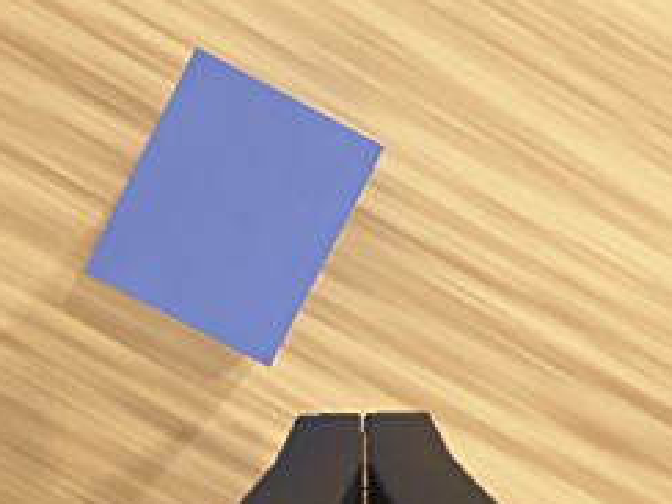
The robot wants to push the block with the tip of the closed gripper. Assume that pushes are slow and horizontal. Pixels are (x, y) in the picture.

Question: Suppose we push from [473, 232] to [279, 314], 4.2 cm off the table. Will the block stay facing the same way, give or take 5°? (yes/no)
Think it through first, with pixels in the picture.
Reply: In the picture, it goes mostly left.
The center of mass is at [248, 205]. Projected to the push's height, it's at [239, 208].
The push's line passes below the center of mass.
Pushing left, below the center of mass, turns it clockwise.
Answer: no
